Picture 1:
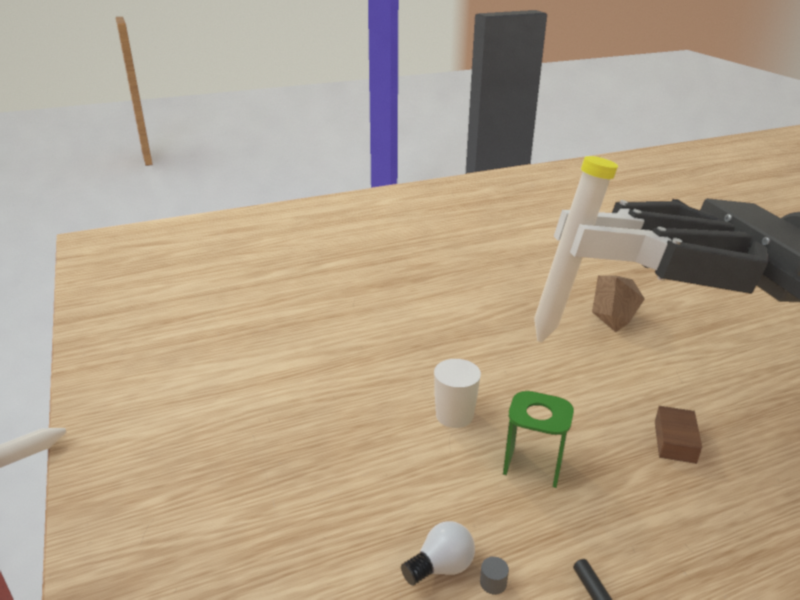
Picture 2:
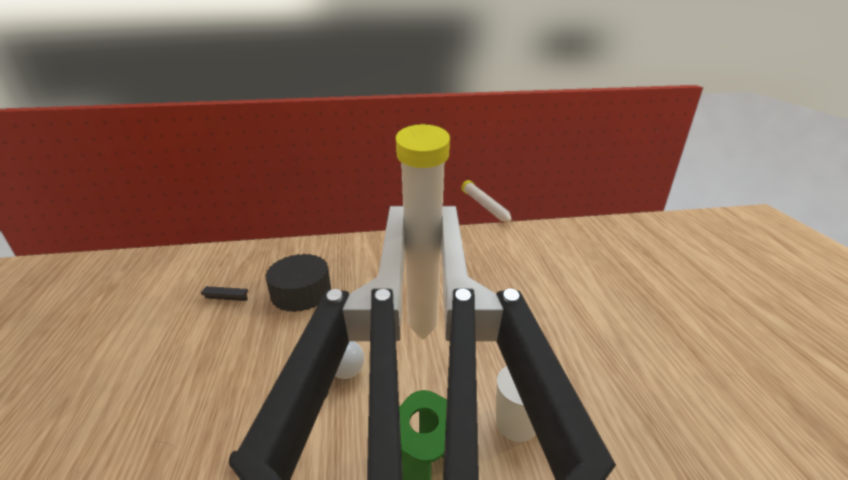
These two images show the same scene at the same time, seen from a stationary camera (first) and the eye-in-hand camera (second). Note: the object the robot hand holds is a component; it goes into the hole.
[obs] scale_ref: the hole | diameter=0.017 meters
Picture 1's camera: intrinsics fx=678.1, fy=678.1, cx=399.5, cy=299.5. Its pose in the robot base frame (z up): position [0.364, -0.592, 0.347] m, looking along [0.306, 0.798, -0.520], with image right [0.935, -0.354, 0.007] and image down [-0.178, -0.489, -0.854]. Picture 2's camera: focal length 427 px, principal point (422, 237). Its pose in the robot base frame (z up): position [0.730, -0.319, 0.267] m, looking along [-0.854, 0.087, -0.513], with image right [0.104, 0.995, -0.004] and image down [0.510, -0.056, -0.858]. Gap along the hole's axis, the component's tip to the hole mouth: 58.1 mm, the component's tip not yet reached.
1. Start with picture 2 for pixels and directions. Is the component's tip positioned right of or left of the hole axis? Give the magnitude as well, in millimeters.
Left, 0.6 mm

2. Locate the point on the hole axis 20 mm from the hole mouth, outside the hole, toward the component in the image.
(424, 396)

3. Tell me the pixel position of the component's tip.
(422, 336)

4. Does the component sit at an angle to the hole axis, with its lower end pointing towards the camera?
No

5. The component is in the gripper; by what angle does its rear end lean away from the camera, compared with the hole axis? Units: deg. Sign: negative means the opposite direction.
-11

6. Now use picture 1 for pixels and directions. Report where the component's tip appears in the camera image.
(540, 340)

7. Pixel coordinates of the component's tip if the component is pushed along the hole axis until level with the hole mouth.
(530, 413)

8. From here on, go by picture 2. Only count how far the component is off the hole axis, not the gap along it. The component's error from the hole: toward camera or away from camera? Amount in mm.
Away from camera, 7.1 mm.

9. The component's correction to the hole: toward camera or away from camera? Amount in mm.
Toward camera, 7.1 mm.

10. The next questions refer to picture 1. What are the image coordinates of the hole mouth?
(539, 410)

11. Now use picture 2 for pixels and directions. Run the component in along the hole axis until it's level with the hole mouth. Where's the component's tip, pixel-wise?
(423, 409)

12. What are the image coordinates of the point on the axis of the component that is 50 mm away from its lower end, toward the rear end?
(422, 269)

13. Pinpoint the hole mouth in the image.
(424, 420)

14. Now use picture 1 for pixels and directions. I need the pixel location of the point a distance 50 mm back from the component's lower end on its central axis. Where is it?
(564, 268)

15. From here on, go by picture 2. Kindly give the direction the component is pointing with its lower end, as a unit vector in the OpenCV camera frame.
[0.00, 0.75, 0.67]

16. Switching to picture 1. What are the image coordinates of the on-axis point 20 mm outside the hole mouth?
(543, 387)
